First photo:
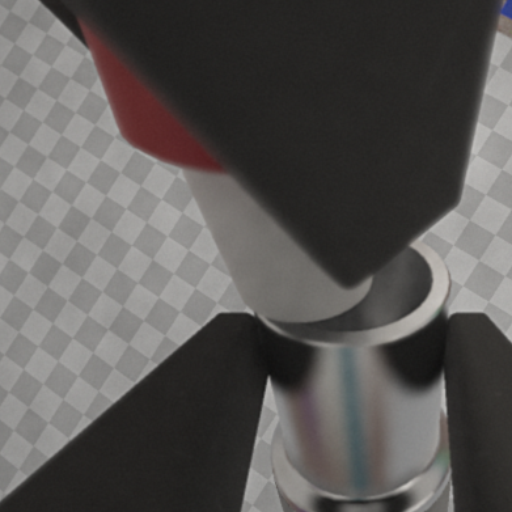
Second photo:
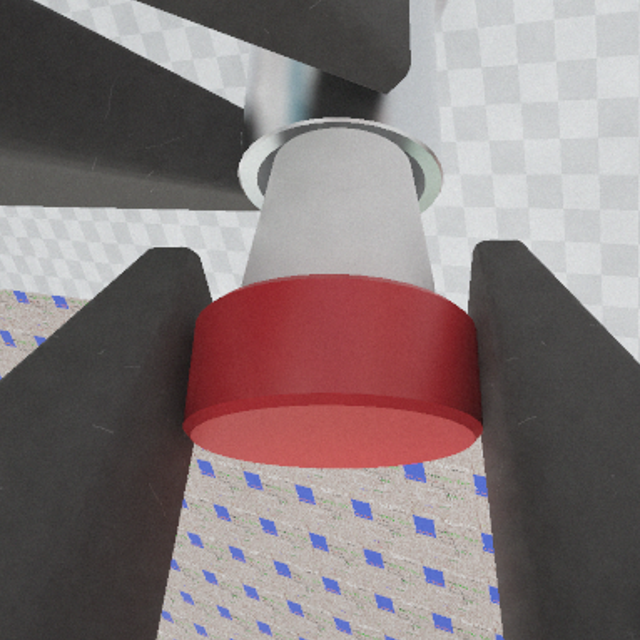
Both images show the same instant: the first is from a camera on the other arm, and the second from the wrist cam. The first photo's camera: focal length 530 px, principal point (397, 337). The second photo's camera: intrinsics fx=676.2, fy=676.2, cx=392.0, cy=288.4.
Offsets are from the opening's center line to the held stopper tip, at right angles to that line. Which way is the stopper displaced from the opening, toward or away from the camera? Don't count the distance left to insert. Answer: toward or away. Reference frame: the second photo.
toward
